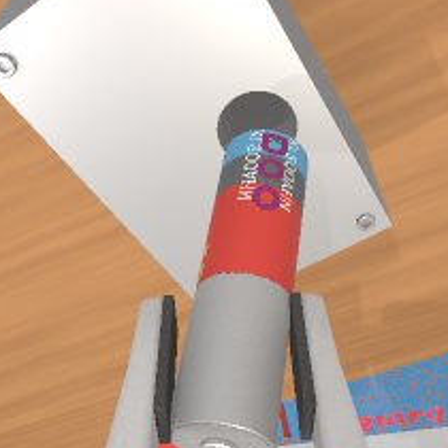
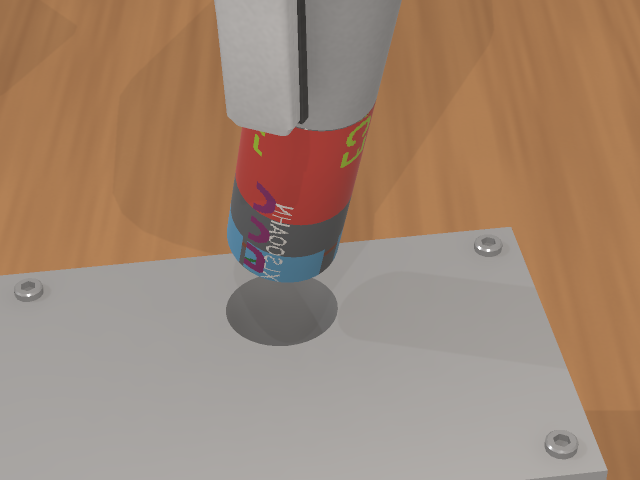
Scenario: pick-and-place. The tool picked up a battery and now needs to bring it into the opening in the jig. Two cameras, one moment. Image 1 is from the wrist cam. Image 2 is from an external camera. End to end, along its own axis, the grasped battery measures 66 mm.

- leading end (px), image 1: (266, 160)
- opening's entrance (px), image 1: (257, 129)
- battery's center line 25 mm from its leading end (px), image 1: (251, 251)
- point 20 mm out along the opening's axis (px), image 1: (261, 175)
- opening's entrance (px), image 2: (281, 308)
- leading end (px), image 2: (282, 237)
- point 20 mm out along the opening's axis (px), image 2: (277, 213)
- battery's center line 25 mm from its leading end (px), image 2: (303, 136)
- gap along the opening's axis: 14.1 mm
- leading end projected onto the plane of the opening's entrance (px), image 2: (285, 303)
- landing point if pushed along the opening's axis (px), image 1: (262, 129)

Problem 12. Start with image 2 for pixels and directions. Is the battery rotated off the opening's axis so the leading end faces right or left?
left

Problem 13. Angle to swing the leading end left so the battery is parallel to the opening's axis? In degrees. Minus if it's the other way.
-8

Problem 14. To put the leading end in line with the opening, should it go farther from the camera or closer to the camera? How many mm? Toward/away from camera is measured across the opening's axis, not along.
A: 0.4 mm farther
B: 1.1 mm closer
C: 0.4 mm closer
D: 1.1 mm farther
B

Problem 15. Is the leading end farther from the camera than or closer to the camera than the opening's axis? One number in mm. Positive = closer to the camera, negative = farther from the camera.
-1.1

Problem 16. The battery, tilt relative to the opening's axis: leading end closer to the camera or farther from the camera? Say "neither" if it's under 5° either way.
farther
